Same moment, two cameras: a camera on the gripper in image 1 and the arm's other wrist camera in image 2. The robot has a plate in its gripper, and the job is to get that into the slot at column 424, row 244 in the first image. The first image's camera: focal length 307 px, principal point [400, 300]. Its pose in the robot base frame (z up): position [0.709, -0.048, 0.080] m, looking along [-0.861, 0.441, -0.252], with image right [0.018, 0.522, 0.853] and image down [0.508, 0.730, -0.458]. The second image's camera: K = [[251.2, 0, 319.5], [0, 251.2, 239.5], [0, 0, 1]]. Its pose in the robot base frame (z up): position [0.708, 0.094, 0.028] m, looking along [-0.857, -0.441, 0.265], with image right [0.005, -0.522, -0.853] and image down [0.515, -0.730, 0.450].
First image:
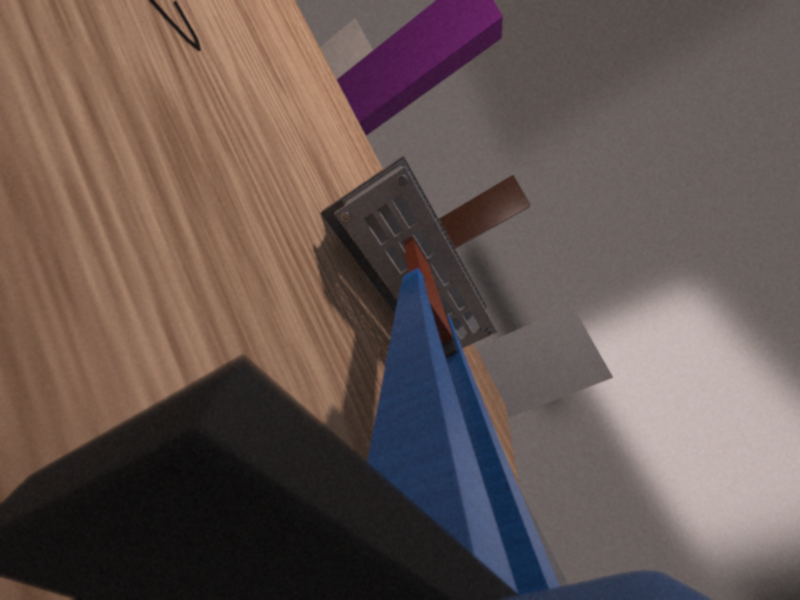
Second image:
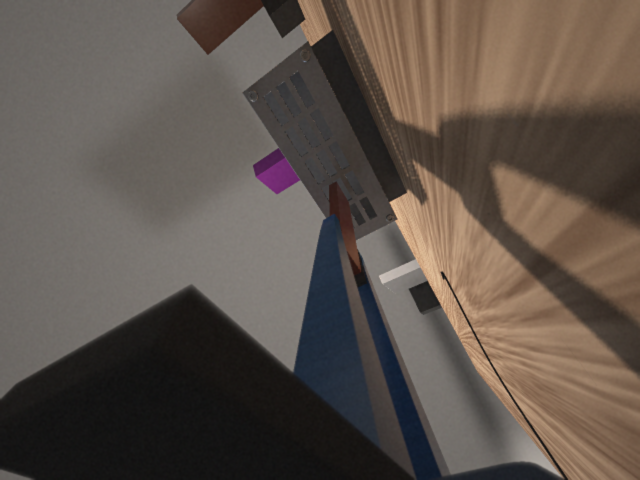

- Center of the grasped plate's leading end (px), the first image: [415, 251]
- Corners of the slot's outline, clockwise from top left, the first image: [412, 233], [421, 228], [436, 254], [427, 259]
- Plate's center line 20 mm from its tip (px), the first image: [418, 262]
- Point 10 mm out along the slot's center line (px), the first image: [426, 249]
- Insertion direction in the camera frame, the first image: [-0.02, -0.51, 0.86]
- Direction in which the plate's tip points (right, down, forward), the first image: [-0.04, -0.48, 0.88]
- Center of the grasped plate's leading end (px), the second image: [339, 193]
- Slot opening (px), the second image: [331, 197]
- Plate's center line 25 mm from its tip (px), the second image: [340, 207]
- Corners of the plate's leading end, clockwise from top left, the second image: [328, 185], [336, 181], [348, 202], [341, 206]
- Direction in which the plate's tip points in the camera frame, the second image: [0.02, -0.54, 0.84]
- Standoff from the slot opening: 3.1 mm
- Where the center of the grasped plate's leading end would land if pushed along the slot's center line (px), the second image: [338, 192]
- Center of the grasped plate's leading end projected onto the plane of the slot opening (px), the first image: [415, 249]
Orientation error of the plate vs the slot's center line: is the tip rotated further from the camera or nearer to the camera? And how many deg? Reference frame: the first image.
1° further
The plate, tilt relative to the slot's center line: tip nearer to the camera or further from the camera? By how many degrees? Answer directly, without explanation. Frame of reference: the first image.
1° further
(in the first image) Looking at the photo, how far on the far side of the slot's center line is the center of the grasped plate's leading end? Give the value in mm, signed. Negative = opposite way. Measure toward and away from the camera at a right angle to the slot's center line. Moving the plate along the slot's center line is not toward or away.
2.6
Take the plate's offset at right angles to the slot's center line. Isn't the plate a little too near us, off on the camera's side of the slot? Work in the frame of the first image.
No
